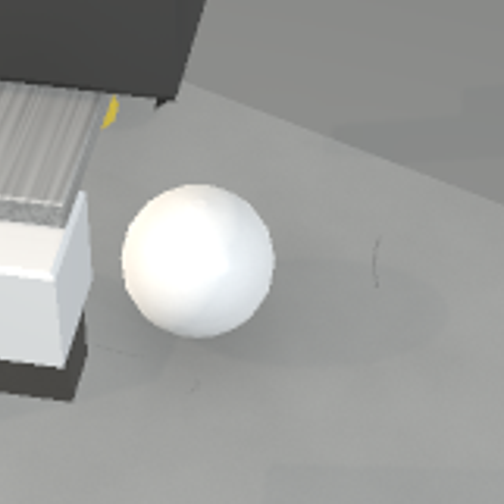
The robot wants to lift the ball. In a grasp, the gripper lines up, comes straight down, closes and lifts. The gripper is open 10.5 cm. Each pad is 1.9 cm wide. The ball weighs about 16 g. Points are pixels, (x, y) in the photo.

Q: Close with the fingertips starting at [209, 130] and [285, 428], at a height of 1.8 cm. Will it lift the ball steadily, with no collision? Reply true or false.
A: true
